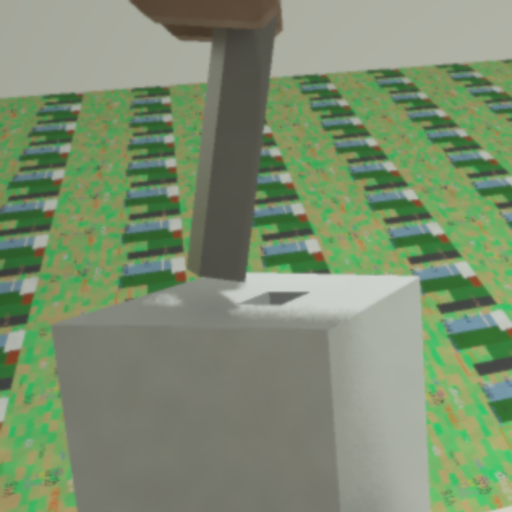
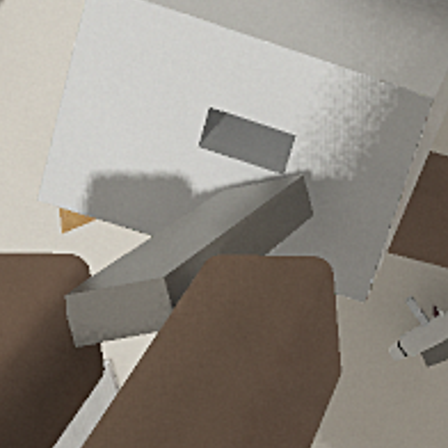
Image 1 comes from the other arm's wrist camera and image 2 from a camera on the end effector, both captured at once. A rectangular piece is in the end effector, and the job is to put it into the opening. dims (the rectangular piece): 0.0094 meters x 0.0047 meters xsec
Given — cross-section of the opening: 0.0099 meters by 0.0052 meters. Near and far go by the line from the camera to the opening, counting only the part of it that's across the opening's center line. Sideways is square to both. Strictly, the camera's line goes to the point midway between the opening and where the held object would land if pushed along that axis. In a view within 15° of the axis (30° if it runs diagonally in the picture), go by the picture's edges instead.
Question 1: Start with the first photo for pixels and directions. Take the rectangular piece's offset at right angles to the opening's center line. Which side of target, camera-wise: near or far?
Near.
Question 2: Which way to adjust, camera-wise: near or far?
Far.
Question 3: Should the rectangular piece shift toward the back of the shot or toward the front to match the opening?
Toward the back
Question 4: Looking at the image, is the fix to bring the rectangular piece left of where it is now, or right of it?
The fix is to bring it right.
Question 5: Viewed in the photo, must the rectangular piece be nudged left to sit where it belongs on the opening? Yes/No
No
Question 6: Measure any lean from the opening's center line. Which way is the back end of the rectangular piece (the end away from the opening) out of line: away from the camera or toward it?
Away from the camera
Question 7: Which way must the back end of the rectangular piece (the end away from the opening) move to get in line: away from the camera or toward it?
Toward it
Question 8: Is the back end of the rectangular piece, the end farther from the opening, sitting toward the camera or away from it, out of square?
Away from it
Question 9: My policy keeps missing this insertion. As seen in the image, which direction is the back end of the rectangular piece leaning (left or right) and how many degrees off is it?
Right, 11 degrees
